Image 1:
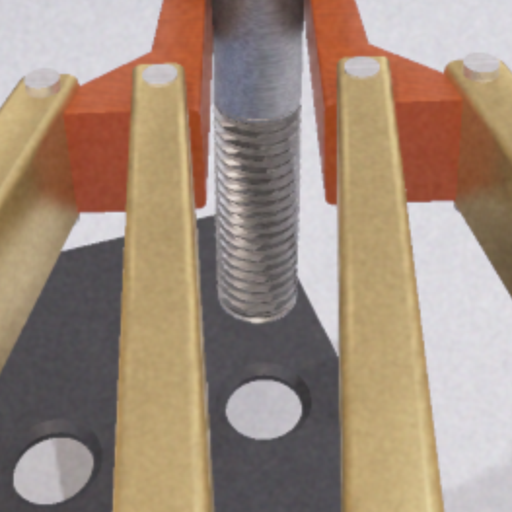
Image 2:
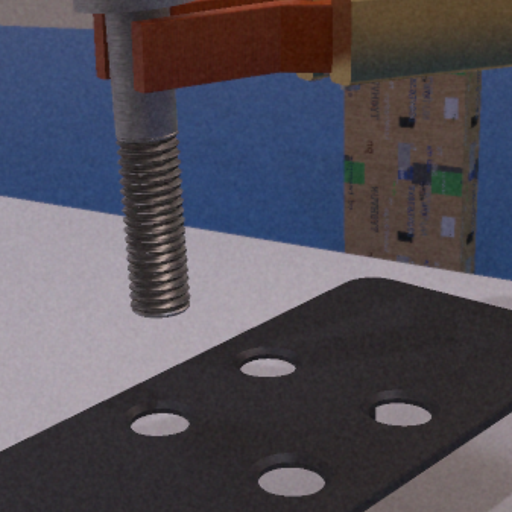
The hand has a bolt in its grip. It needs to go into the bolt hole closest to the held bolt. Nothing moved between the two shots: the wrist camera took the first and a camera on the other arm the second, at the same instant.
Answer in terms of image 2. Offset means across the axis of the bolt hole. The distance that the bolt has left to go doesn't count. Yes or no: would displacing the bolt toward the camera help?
Yes
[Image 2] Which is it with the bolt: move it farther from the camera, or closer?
Move it closer to the camera, 0.8 mm.
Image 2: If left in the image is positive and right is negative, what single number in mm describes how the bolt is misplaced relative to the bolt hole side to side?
-2.2 mm
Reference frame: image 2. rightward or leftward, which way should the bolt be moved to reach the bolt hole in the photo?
leftward
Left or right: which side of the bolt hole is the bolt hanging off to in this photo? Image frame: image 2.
right
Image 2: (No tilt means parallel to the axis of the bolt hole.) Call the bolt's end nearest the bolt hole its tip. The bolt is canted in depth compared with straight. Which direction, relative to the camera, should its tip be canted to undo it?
Away from the camera
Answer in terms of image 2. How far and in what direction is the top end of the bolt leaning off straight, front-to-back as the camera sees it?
1.9° away from the camera
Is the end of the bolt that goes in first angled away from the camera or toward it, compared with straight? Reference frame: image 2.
toward
